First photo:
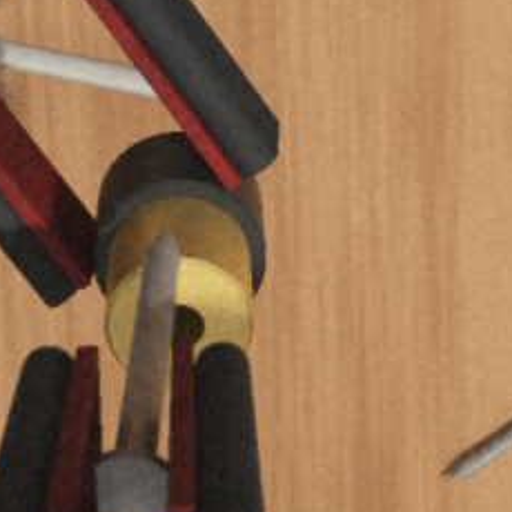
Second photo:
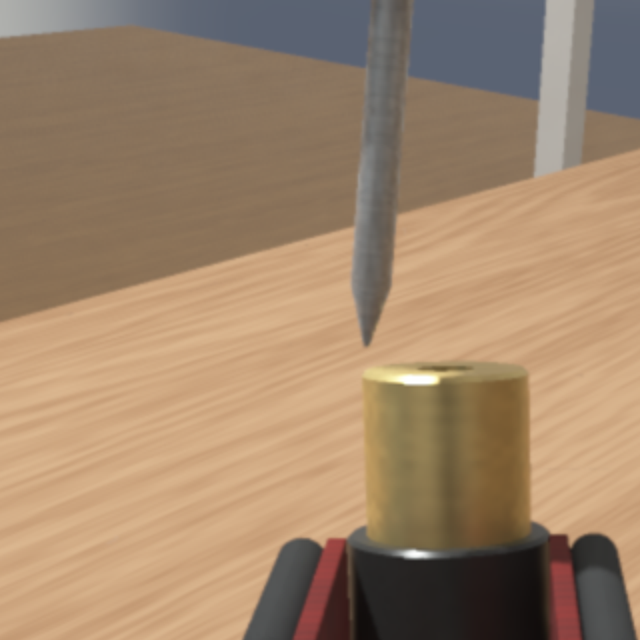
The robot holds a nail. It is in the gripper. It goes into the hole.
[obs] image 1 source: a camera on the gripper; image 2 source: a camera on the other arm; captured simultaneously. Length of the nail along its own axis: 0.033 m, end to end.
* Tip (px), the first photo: (166, 229)
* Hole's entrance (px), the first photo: (179, 327)
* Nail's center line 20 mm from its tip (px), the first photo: (146, 374)
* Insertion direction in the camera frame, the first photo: [-0.03, -0.47, 0.88]
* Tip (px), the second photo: (366, 346)
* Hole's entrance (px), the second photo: (445, 368)
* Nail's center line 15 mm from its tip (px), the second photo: (383, 124)
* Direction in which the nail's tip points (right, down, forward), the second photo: [-0.09, 0.99, 0.14]
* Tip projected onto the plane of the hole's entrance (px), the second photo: (367, 381)
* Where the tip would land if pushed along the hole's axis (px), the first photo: (166, 216)

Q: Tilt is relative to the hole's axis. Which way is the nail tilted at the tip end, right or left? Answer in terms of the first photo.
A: Right

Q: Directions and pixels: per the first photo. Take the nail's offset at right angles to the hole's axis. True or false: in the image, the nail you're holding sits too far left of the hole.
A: True

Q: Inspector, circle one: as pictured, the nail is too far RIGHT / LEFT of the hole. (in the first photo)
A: Left

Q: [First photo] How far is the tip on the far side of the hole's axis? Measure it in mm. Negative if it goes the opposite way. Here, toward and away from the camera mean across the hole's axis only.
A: -10.0

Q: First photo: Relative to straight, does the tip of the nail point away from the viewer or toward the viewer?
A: toward

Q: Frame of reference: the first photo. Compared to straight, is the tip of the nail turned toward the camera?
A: Yes
